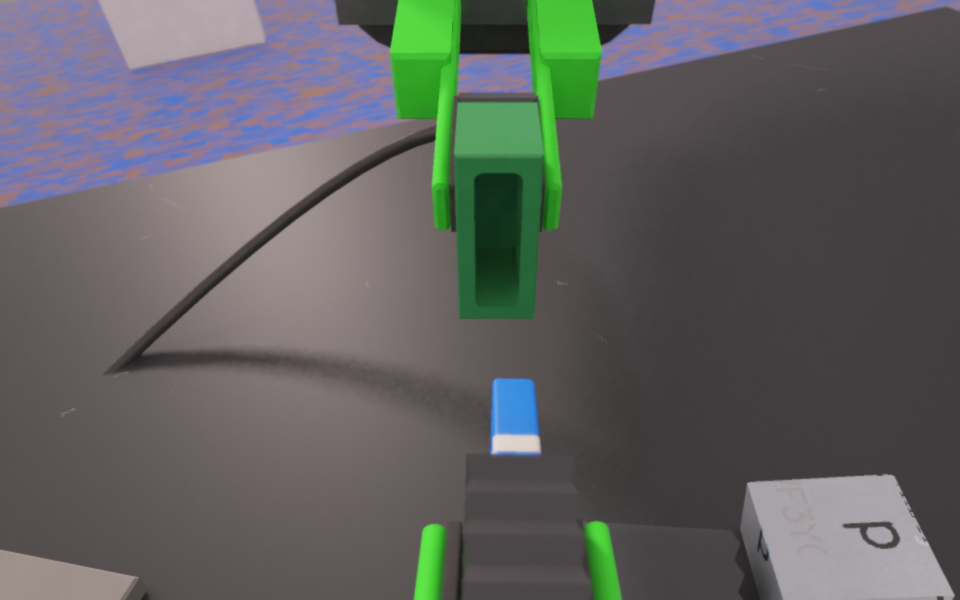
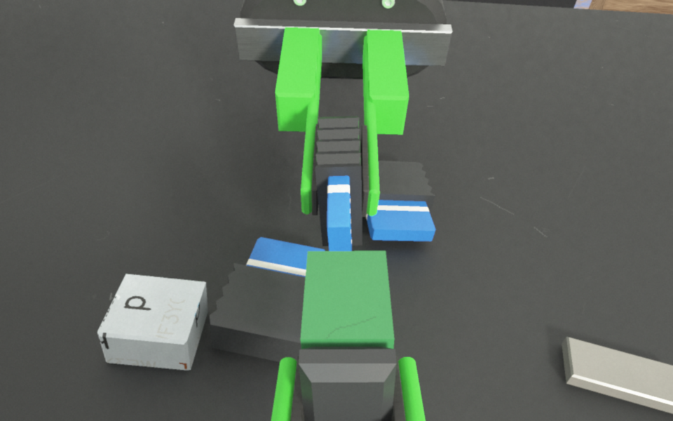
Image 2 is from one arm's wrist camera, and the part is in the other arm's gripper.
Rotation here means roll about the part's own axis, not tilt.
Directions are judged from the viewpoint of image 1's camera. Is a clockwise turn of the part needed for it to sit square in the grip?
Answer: No
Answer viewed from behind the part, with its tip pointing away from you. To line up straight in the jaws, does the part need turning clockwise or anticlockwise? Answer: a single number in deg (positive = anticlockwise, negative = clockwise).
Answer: +4
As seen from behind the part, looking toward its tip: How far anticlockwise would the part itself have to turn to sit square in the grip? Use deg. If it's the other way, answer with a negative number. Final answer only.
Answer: +4
